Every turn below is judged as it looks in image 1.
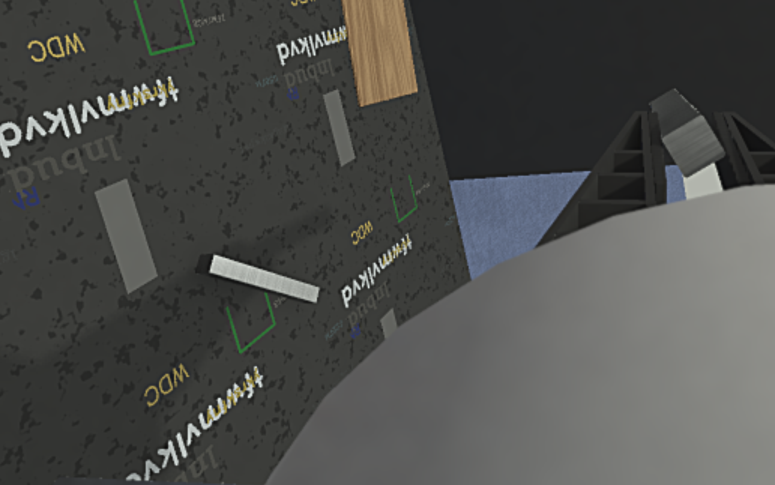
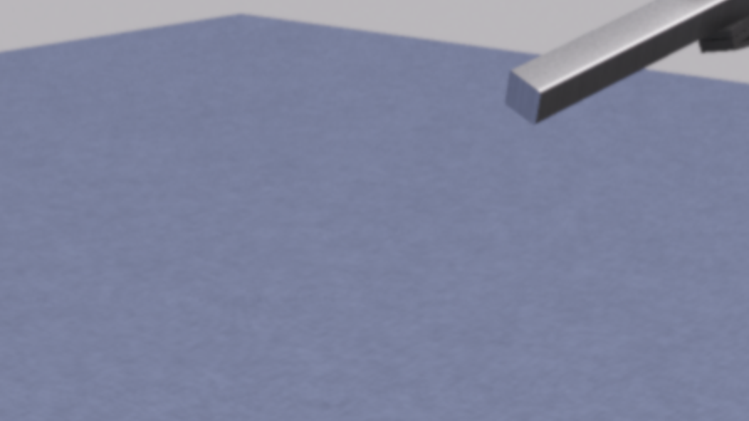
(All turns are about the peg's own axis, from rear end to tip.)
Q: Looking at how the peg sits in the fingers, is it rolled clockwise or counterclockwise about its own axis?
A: counterclockwise
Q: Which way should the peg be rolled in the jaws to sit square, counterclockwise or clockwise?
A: clockwise
